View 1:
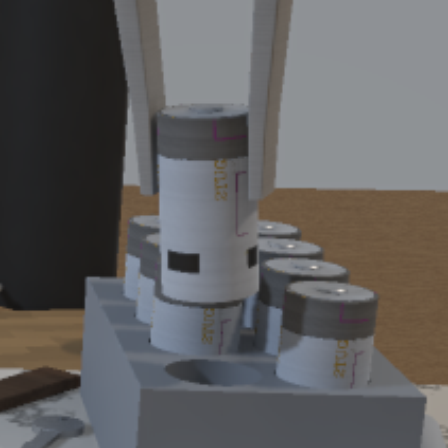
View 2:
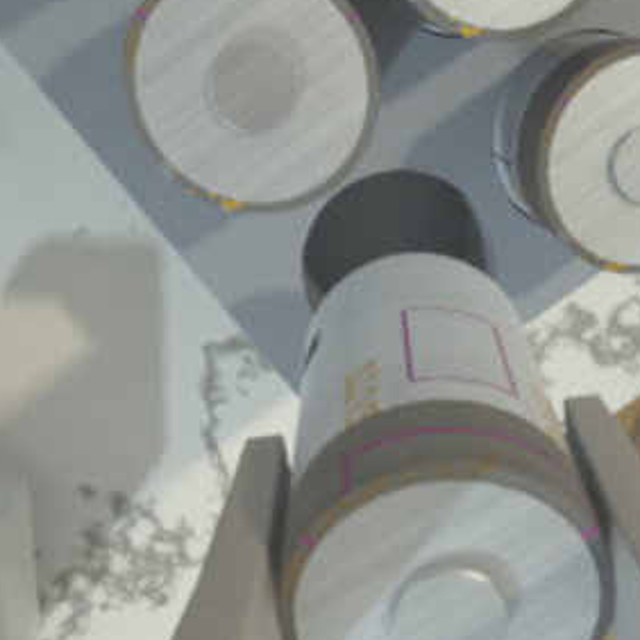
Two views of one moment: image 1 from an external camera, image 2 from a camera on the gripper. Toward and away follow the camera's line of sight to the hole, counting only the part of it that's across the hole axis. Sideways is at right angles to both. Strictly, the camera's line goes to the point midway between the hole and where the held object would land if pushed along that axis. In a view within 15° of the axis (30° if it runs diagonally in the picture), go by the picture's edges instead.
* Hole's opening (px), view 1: (213, 372)
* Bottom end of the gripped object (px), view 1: (210, 290)
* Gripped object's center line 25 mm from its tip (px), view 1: (208, 218)
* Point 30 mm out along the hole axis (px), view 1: (220, 288)
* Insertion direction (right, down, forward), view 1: [-0.08, 0.94, 0.33]
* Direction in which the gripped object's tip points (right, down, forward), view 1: [0.02, 0.93, 0.37]
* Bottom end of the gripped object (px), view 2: (416, 358)
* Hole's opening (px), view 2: (400, 269)
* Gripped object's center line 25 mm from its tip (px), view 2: (426, 436)
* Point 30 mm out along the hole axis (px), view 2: (423, 319)
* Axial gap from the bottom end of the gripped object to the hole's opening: 30.1 mm
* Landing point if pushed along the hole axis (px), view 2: (394, 303)
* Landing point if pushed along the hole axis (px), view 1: (203, 375)
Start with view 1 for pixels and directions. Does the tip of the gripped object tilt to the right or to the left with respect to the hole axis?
Right
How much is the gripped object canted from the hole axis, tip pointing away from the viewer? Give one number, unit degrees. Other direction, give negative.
3
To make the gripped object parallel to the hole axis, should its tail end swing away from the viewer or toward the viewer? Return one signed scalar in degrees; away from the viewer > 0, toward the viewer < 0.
3
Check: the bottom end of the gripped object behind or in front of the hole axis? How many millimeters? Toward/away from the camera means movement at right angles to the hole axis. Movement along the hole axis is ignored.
5.1 mm in front
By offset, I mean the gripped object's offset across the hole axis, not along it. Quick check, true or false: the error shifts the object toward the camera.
True
